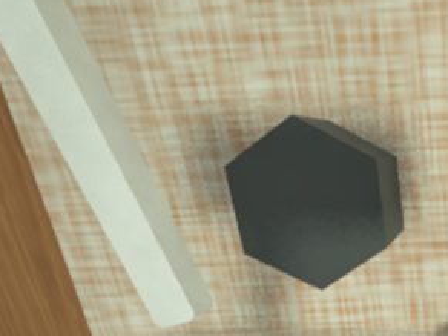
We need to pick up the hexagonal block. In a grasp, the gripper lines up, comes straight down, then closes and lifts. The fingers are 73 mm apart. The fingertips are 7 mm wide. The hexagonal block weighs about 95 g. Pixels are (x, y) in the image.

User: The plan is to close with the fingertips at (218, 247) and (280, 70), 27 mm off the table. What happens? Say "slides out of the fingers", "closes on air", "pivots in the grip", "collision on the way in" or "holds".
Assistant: slides out of the fingers
